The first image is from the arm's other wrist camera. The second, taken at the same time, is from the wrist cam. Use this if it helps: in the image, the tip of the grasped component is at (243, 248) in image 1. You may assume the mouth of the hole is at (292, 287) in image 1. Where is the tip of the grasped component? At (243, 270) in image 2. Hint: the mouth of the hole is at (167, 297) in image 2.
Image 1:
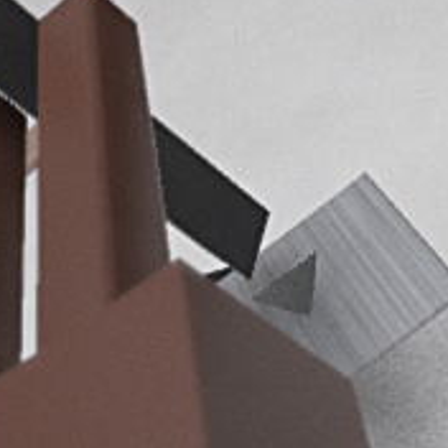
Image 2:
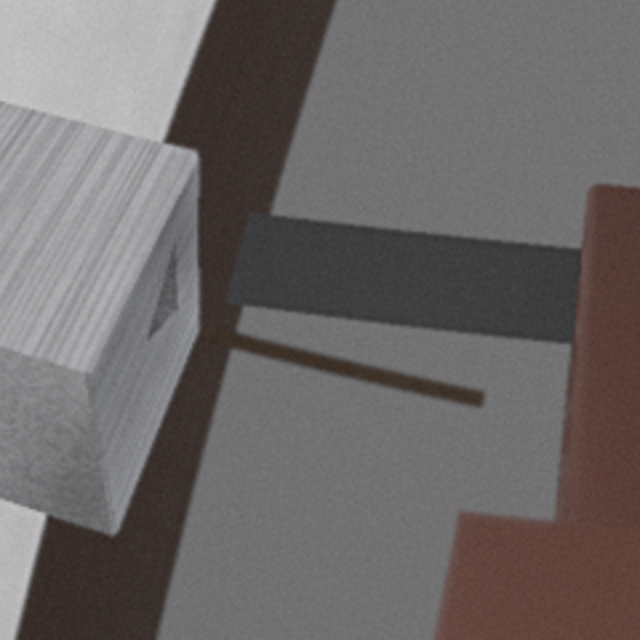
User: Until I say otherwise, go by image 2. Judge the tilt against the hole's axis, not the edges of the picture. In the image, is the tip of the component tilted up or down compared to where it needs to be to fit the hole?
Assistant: down

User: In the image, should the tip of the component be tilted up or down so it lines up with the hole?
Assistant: up

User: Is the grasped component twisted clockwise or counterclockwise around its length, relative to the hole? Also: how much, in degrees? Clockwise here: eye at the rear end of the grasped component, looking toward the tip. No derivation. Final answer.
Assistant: clockwise, 13°

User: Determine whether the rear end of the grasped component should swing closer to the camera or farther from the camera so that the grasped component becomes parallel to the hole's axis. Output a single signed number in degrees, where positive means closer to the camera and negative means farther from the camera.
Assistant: -7

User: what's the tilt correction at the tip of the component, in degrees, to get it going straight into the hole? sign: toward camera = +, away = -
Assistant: +7°

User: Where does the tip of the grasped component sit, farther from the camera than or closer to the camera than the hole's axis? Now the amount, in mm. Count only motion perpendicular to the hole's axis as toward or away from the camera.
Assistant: farther, 1 mm

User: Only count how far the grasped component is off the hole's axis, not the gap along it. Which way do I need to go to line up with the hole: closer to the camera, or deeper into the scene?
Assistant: Closer to the camera.
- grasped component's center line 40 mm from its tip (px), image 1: (43, 91)
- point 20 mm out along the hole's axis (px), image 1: (222, 204)
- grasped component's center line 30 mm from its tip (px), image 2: (511, 302)
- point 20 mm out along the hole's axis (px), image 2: (340, 341)
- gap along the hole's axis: 8 mm
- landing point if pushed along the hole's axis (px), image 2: (180, 254)
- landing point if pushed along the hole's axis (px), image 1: (268, 278)
